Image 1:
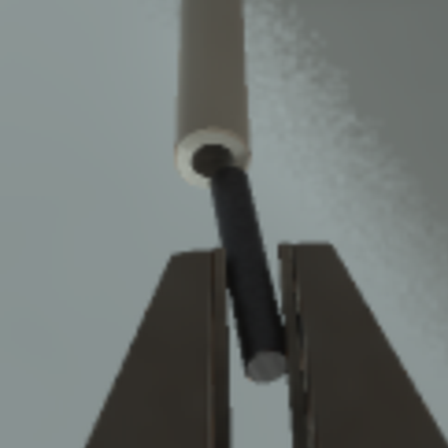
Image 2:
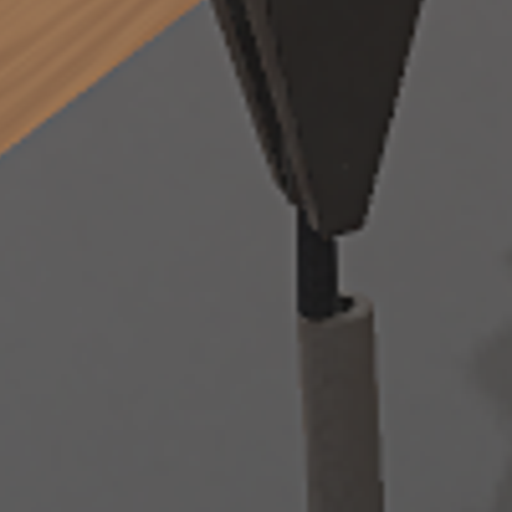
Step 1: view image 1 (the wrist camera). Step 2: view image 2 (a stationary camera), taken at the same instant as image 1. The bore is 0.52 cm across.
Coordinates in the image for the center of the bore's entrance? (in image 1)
(212, 161)
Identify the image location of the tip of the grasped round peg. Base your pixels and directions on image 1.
(228, 180)
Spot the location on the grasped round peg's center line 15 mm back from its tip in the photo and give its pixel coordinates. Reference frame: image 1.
(247, 269)
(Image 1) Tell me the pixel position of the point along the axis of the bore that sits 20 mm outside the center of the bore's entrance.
(213, 285)
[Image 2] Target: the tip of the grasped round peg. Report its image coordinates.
(317, 311)
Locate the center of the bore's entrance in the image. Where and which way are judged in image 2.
(334, 304)
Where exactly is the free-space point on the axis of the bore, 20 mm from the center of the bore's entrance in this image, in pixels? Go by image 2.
(326, 146)
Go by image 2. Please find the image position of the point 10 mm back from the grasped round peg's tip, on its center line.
(316, 237)
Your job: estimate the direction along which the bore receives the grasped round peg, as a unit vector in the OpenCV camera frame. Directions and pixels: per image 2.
[0.03, 0.96, 0.26]
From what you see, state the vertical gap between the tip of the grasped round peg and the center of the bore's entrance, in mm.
0.4
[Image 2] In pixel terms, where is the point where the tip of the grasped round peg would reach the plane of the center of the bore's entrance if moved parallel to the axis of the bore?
(317, 314)
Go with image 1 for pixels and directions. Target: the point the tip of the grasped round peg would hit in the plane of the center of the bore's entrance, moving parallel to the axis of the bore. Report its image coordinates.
(228, 178)
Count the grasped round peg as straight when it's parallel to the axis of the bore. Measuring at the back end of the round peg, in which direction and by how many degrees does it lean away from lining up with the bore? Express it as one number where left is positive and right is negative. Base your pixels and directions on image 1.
-7°
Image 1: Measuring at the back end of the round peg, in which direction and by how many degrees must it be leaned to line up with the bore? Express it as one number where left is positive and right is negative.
+7°
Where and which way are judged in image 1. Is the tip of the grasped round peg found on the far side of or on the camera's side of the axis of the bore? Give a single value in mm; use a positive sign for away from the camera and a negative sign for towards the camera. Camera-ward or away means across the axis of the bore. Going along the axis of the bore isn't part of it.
+2.7
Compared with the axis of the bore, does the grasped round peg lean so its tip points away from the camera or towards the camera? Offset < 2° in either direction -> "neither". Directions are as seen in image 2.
away
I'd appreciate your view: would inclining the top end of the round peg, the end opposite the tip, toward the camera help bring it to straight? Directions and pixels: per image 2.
No
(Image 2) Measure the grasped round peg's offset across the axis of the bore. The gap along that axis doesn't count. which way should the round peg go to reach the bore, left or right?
right
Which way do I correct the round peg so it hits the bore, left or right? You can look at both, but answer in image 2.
right
